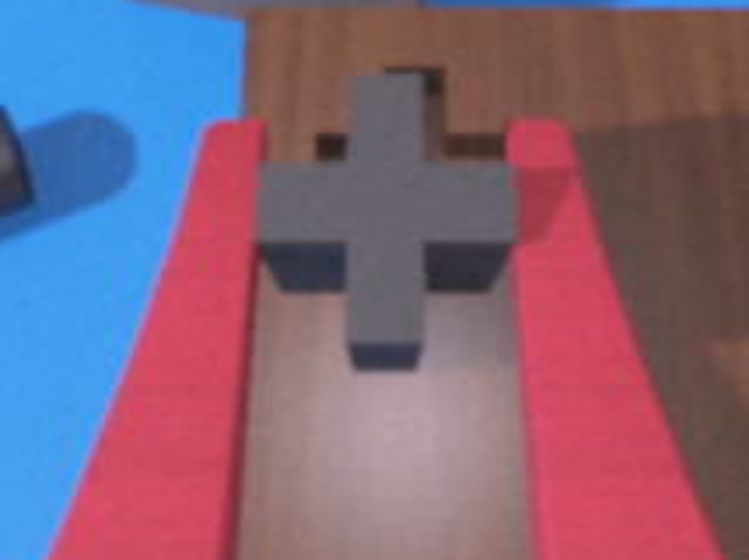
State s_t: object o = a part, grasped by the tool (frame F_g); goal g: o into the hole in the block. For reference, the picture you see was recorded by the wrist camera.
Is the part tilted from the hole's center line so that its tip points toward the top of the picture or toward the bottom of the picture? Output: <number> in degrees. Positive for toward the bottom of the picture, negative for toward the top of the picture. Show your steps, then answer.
Tip at (384, 261)
30 mm back along its center line: (385, 212)
If it were straight, that would be at (384, 212)
The difference has a component of 0.3 px toward the bottom of the picture
At about 11.62 px/mm, that's 0.3 / 11.62 = 0.0 mm
Its rear end leans asin(0.0 / 30) = 0° that way
=> 0
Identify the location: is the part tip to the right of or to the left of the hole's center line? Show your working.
Tip at (384, 261), hole at (416, 166)
Gap along the axis ≈ 2.0 mm
Pushed straight in, it lands at (384, 264)
Its miss has a component of 32.1 px left
Scale that way ≈ 8.93 px/mm
Offset = 32.1 / 8.93 = 3.6 mm
=> left
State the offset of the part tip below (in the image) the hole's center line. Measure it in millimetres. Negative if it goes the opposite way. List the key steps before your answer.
Tip at (384, 261), hole at (416, 166)
Gap along the axis ≈ 2.0 mm
Pushed straight in, it lands at (384, 264)
Its miss has a component of 97.9 px toward the bottom of the picture
Scale that way ≈ 9.22 px/mm
Offset = 97.9 / 9.22 = 10.6 mm
=> 10.6
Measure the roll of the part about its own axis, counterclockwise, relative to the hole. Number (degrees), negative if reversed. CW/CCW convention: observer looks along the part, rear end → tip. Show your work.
Across its tip, its midline runs from (281, 261) to (487, 261)
Matched to the hole, that would run from (281, 261) to (487, 261)
So it's rolled about 0°
=> 0
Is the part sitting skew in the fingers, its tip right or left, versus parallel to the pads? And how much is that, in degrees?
0 degrees
